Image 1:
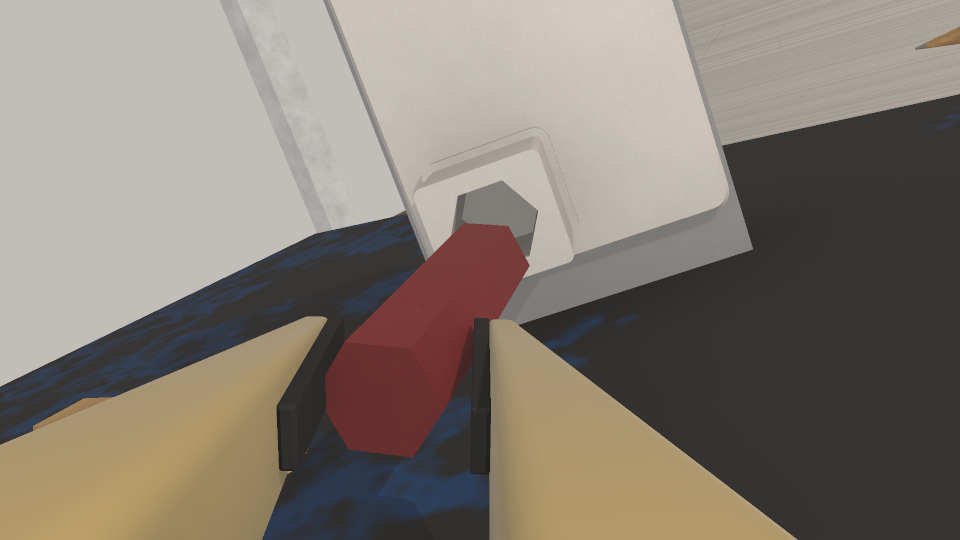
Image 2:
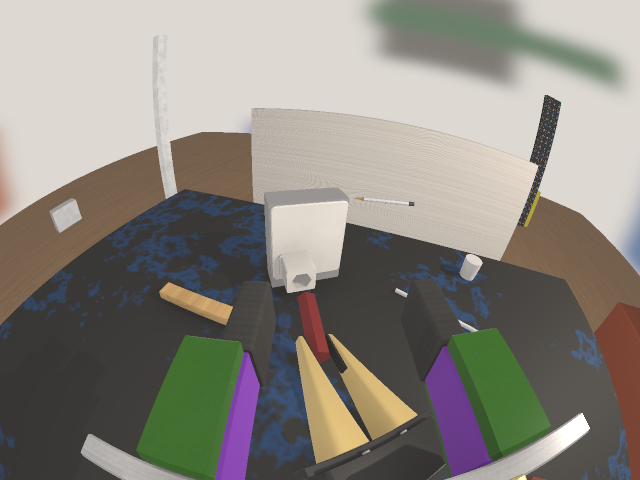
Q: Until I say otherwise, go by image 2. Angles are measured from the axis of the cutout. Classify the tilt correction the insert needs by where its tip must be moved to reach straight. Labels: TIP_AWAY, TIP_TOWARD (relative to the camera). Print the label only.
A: TIP_TOWARD
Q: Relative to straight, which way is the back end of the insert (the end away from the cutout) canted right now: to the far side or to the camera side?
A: Camera side
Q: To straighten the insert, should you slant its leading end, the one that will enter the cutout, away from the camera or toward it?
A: toward
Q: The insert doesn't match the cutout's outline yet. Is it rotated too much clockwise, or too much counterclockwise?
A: It's rotated too much clockwise.
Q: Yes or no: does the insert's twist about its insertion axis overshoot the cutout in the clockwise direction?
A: Yes
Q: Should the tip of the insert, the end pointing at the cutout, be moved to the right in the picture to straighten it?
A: No
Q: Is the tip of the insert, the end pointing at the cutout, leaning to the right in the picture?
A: Yes
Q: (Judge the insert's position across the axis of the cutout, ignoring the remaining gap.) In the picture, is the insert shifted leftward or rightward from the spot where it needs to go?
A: It's shifted leftward.
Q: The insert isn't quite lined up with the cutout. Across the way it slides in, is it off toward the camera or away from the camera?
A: away
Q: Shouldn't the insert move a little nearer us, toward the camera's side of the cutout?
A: Yes
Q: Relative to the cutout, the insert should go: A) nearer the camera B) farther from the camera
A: A
